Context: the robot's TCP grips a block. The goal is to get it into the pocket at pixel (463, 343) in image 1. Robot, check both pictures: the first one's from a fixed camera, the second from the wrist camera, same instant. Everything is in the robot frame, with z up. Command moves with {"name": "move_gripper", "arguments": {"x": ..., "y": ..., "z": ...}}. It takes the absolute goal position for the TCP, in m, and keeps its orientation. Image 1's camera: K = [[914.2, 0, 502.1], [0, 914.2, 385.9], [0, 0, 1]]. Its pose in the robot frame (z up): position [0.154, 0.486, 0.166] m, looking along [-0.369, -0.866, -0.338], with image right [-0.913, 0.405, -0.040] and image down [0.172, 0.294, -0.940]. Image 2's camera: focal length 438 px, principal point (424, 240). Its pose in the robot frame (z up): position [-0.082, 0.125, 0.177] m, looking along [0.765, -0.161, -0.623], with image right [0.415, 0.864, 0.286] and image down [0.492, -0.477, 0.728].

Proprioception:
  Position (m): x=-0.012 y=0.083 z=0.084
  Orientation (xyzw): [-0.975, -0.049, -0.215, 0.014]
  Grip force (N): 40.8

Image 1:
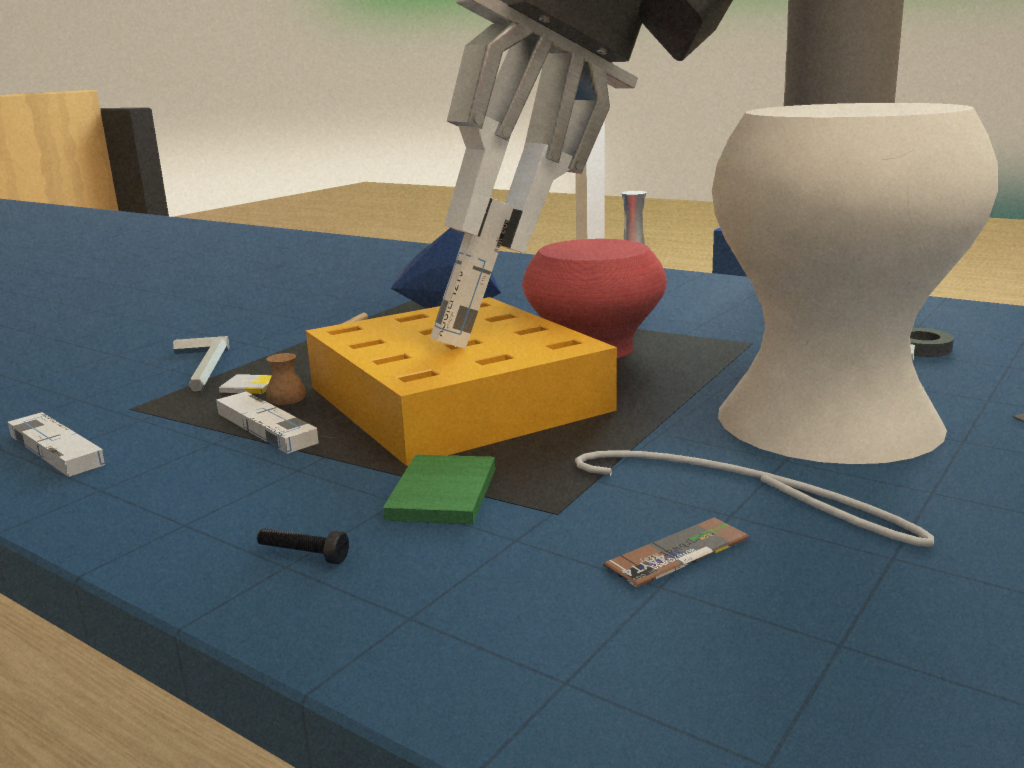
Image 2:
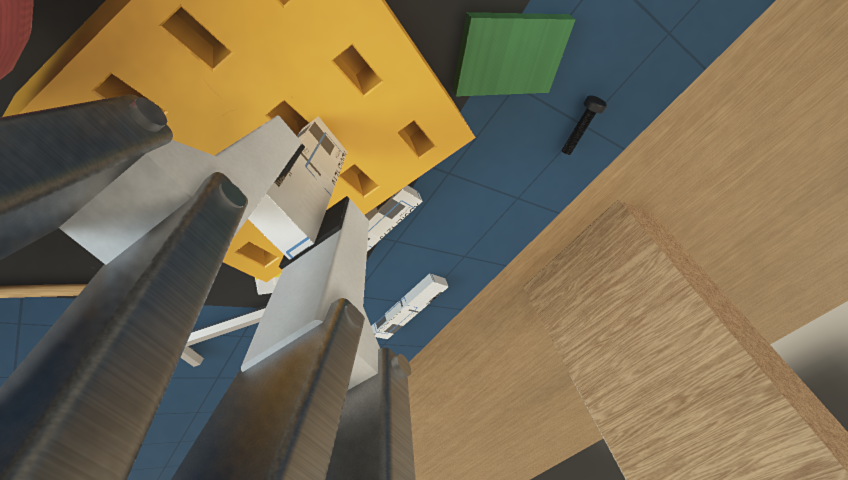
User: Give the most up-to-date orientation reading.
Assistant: [-0.975, -0.049, -0.215, 0.014]

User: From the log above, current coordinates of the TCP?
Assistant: x=-0.012 y=0.083 z=0.084
